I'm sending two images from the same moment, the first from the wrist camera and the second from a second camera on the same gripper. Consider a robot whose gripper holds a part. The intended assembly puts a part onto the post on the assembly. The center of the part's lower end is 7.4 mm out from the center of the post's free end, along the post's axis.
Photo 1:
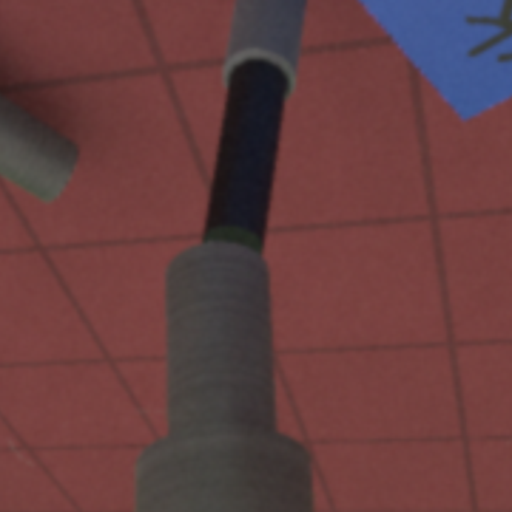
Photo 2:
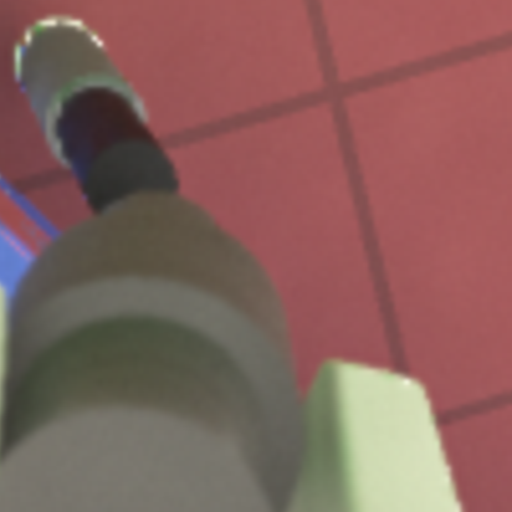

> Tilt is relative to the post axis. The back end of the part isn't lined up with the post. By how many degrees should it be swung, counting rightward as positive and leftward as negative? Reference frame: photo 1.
-9.2°
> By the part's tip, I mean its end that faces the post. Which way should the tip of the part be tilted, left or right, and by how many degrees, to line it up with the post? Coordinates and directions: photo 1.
Right, 9.2 degrees
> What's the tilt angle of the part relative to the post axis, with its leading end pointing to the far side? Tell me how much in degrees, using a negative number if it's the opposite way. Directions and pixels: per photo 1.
-1.1
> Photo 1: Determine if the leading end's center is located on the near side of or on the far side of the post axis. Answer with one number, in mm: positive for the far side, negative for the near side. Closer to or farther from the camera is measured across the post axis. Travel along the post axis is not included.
-4.4
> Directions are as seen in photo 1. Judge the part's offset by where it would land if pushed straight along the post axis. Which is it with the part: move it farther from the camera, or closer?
Move it farther from the camera, 4.4 mm.
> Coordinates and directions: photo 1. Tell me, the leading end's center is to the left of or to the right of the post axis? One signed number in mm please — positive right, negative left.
-1.2
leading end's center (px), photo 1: [217, 273]
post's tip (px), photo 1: [232, 247]
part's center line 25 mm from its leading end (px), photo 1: [223, 476]
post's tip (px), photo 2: [131, 187]
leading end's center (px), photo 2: [154, 266]
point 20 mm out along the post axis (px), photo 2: [168, 249]
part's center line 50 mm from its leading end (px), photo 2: [131, 480]
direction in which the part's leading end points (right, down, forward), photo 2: [0.03, -0.28, 0.96]
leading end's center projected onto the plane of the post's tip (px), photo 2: [142, 243]
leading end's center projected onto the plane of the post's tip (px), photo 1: [225, 220]
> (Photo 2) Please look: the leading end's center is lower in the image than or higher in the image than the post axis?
lower
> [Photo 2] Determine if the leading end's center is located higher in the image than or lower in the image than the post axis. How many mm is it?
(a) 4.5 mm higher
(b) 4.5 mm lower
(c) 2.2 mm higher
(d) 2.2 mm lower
b
